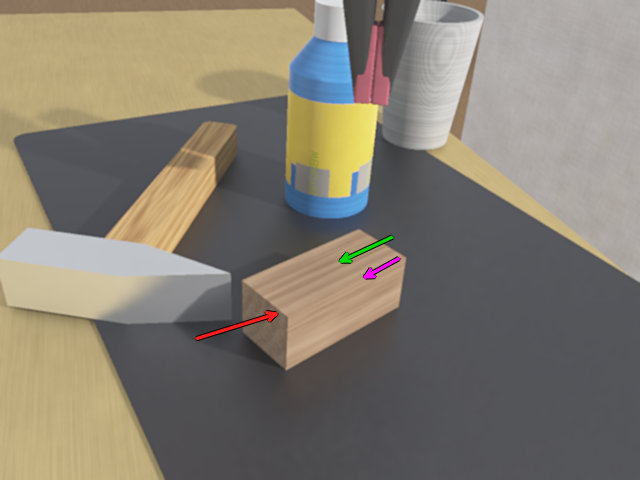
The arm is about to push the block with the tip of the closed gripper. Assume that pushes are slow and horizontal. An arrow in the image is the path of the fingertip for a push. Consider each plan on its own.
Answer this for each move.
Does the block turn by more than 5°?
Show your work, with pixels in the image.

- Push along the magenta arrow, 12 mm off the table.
Center of mass: [325, 294]
Path: [398, 258] to [365, 276]
The line of the push goes through the center of mass.
That leaves almost no lever to turn it.
Answer: No.

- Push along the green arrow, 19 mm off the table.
Center of mass: [325, 294]
Path: [391, 237] to [341, 260]
Looking along the push, its line passes 12 mm right of the center of mass.
Pushing on the right turns it counterclockwise.
Answer: Yes.
